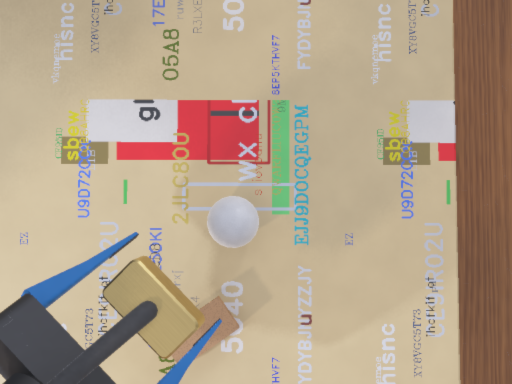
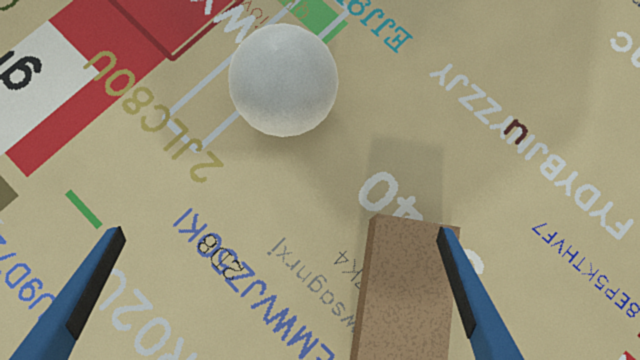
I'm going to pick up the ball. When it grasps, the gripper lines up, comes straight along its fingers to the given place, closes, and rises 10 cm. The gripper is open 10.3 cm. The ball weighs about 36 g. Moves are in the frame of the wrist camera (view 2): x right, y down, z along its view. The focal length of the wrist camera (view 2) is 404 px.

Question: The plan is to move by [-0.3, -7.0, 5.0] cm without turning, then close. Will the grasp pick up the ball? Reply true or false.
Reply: true
